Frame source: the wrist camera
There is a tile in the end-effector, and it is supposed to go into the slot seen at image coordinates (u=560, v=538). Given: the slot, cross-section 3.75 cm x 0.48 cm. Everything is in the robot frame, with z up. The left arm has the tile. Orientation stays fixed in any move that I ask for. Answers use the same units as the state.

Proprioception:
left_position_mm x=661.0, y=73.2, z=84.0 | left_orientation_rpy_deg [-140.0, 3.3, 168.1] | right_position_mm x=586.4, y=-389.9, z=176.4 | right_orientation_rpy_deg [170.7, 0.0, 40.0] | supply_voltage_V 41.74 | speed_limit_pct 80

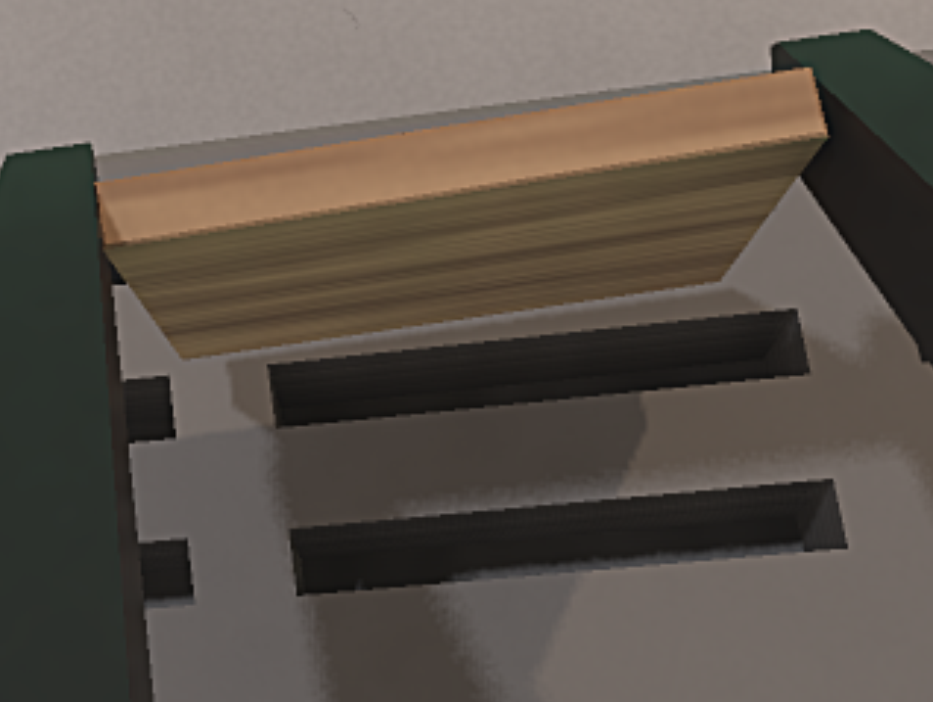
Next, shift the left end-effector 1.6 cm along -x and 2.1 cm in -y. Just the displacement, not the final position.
x=-16.0, y=-21.0, z=0.0
